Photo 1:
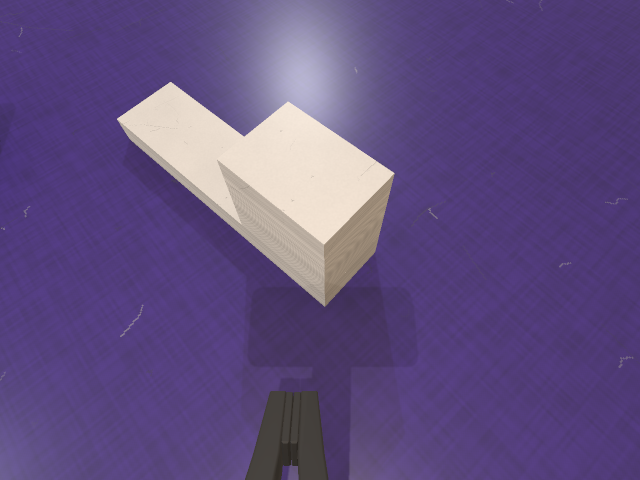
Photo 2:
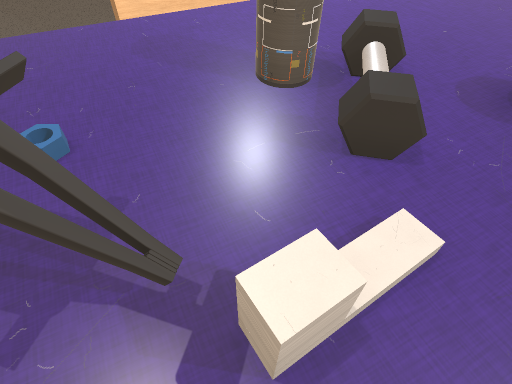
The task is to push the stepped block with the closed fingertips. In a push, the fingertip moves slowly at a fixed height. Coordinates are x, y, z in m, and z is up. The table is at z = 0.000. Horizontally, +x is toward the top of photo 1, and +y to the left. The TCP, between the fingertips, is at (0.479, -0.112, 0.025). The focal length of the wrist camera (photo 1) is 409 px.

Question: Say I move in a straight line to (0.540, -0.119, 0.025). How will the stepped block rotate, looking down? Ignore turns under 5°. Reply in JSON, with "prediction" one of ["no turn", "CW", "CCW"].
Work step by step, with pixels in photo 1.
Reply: The push goes from (294, 402) to (317, 230).
In photo 1, it goes mostly up.
The center of mass is at (270, 191). Projected to the push's height, it's at (269, 187).
The push's line passes right of the center of mass.
Pushing up, right of the center of mass, turns it counterclockwise.
Answer: {"prediction": "CCW"}
